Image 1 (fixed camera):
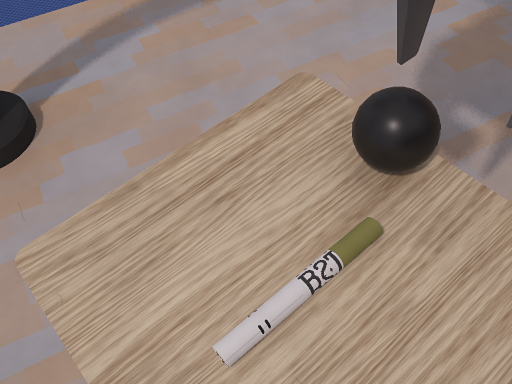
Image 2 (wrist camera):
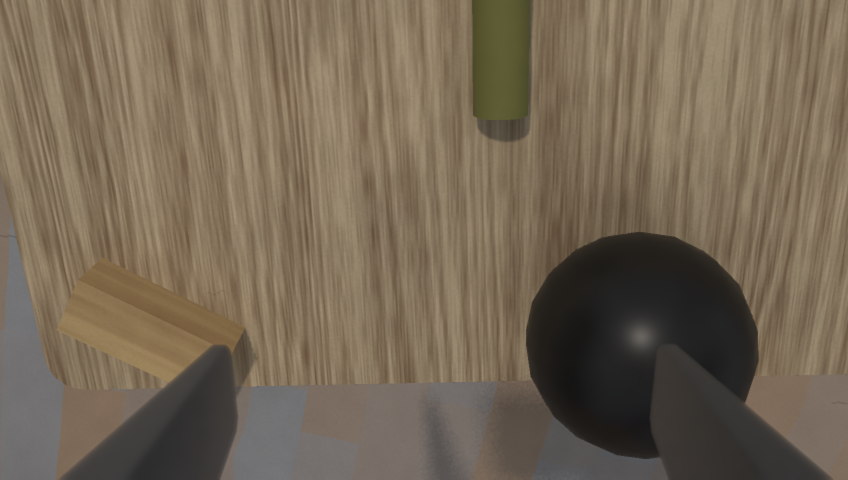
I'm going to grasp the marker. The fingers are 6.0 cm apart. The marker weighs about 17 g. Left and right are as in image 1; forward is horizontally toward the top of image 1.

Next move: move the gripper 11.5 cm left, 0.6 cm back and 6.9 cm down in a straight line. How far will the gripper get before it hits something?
All the way
